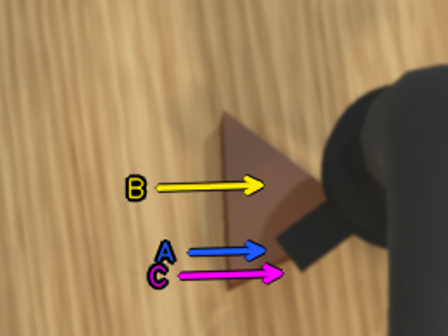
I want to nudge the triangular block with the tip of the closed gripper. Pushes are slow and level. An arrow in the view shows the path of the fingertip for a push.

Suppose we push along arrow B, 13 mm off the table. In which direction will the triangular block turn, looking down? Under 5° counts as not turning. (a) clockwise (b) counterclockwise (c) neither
a
